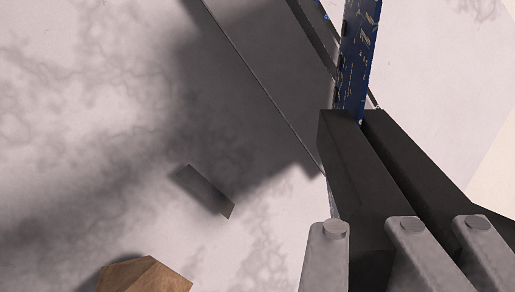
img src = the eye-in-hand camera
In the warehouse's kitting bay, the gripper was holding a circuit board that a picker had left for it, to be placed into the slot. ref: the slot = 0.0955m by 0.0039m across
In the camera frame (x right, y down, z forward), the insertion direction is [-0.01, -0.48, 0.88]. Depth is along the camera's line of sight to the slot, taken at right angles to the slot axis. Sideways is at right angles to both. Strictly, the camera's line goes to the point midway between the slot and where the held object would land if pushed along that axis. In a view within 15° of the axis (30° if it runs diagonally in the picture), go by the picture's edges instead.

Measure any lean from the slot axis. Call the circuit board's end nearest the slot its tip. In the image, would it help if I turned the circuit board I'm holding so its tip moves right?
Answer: No
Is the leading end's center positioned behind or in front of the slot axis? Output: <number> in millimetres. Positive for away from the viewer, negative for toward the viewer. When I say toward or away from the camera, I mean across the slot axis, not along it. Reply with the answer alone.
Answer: +2.7
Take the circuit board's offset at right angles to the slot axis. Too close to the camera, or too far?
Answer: Too far.
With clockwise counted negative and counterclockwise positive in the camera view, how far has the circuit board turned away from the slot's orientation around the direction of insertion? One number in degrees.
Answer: -36°
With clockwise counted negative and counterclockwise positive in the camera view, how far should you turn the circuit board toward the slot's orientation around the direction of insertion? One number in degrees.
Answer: +36°
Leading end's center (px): (336, 77)
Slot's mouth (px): (333, 71)
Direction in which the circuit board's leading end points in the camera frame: [0.08, -0.48, 0.87]
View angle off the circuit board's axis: 20°
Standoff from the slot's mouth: 1.5 mm
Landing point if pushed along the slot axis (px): (336, 76)
